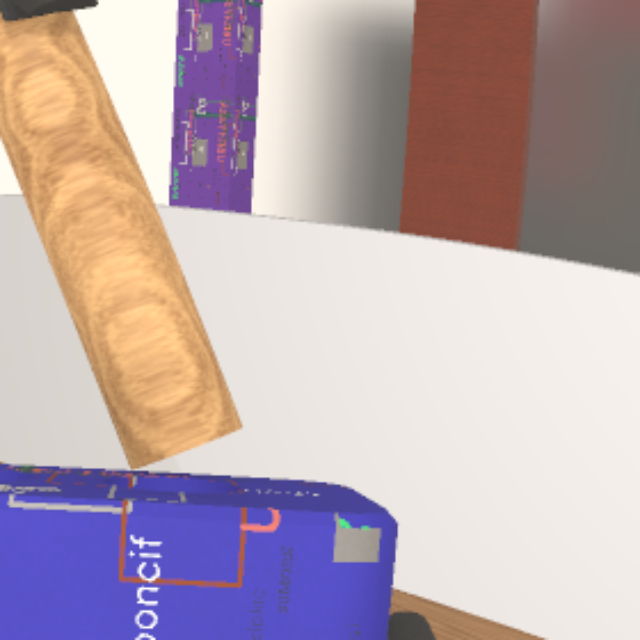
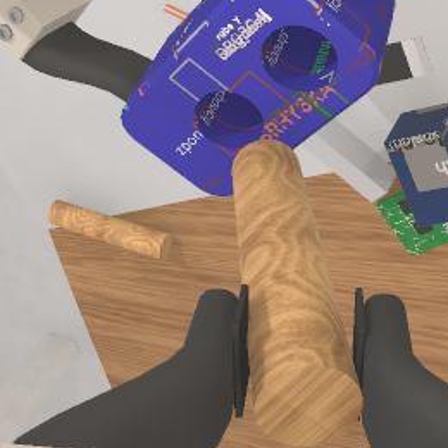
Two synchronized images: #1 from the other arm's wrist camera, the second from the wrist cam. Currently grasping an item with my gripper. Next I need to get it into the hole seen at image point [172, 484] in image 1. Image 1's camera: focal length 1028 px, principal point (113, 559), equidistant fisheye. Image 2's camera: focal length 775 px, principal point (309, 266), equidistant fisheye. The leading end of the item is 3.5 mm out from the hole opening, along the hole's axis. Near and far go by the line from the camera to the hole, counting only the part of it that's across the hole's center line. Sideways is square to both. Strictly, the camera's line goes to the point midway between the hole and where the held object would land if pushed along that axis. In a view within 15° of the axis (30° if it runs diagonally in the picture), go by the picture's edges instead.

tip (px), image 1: (187, 448)
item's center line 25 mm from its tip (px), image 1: (121, 281)
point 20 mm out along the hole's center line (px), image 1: (180, 323)
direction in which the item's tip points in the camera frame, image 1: [0.36, 0.93, 0.10]
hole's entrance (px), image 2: (228, 120)
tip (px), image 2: (266, 170)
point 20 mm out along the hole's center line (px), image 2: (204, 174)
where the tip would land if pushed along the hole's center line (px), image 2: (269, 161)
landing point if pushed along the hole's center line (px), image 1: (185, 473)
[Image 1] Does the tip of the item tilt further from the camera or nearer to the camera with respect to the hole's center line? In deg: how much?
2.3° nearer
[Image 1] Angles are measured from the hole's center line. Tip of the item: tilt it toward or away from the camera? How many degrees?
Away, 2.3°
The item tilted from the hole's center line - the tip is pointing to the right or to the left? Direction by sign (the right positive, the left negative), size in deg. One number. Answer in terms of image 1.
24.2
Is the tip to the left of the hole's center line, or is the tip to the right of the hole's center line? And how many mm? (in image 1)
1.7 mm right
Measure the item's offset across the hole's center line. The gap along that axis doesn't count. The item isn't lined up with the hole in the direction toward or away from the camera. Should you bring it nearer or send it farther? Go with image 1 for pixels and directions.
Nearer
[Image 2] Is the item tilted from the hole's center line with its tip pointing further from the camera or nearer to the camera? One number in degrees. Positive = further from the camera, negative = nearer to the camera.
21.6
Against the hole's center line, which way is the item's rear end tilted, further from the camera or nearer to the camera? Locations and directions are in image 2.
nearer
